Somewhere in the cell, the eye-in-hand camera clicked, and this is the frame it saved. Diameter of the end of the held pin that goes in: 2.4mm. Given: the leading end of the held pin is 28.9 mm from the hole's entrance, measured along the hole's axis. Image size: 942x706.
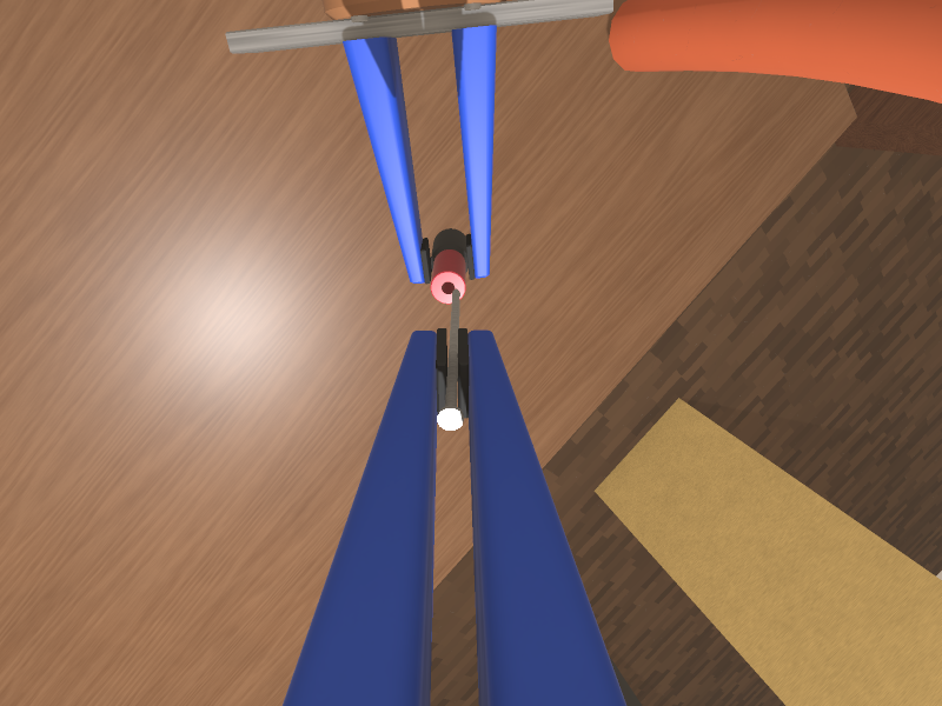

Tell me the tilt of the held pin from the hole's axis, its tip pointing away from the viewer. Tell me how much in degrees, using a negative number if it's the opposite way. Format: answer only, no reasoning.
1

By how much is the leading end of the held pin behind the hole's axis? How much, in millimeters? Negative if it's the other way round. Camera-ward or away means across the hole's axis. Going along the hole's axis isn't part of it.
-11.3

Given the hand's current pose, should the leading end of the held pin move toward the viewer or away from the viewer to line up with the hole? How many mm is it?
11.3 mm away

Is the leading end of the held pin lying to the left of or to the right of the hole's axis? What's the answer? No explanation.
Right

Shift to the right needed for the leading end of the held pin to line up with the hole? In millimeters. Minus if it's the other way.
-2.8

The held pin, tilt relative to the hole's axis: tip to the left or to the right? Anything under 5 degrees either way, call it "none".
none

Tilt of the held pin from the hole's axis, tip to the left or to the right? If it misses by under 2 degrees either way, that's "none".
none
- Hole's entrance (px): [448, 288]
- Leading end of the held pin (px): [456, 288]
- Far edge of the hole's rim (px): [447, 294]
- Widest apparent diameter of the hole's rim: 13 px
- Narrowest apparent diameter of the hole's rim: 13 px
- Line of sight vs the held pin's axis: 21 degrees
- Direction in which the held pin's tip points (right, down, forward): [-0.01, -0.46, 0.89]
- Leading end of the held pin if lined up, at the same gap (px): [445, 321]
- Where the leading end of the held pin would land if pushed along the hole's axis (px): [457, 259]
